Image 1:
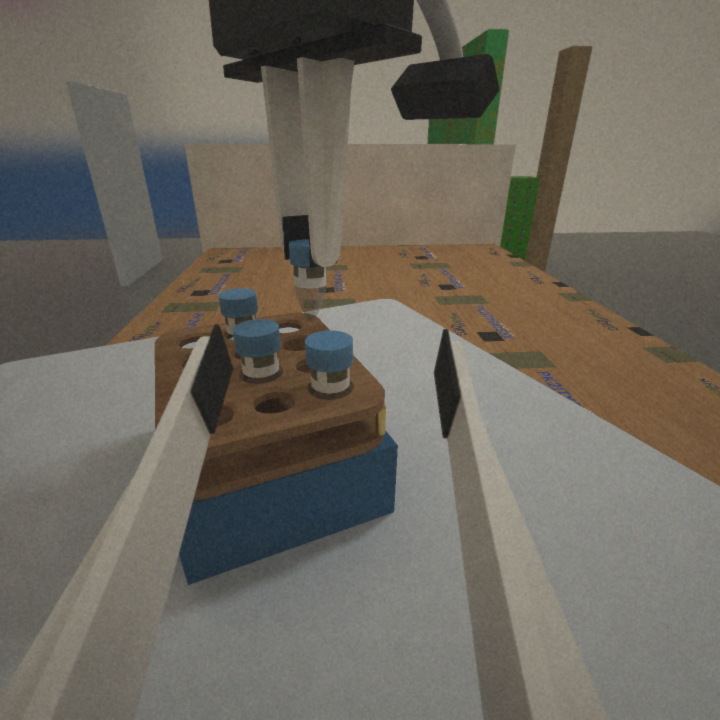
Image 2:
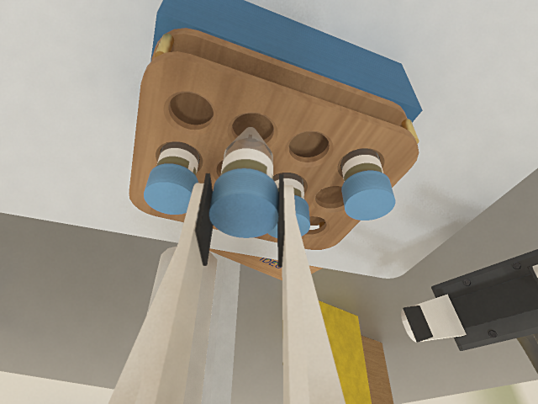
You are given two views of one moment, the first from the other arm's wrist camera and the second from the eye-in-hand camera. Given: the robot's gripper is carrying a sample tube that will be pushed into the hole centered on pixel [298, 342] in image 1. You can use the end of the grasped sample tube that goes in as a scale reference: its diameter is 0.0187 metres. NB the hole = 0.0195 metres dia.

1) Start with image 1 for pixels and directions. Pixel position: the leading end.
[310, 319]

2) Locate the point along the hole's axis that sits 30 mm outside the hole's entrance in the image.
[295, 295]

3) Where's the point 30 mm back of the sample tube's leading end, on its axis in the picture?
[309, 271]

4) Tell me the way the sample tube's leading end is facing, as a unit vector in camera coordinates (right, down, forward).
[-0.03, 0.90, 0.43]

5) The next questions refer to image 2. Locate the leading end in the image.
[250, 131]

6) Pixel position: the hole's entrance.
[252, 133]

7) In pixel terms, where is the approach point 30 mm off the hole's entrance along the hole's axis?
[249, 181]

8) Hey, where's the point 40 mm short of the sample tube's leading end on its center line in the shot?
[245, 203]

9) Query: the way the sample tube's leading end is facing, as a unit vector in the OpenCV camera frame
[0.01, -0.74, 0.67]

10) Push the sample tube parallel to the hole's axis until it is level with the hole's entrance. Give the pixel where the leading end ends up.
[251, 114]

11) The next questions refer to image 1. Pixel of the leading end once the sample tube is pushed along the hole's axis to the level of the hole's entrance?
[311, 337]

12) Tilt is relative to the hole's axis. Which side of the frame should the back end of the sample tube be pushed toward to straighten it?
Left

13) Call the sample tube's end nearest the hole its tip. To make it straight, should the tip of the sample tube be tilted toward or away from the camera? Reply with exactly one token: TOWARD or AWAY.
AWAY

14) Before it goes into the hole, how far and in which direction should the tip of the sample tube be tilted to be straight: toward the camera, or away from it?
2° away from the camera

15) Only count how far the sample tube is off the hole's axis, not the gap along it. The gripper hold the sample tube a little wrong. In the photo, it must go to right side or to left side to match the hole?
Left side

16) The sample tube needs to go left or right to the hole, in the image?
Left

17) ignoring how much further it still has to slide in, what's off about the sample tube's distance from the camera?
it's too far

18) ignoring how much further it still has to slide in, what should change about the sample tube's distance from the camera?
make it closer
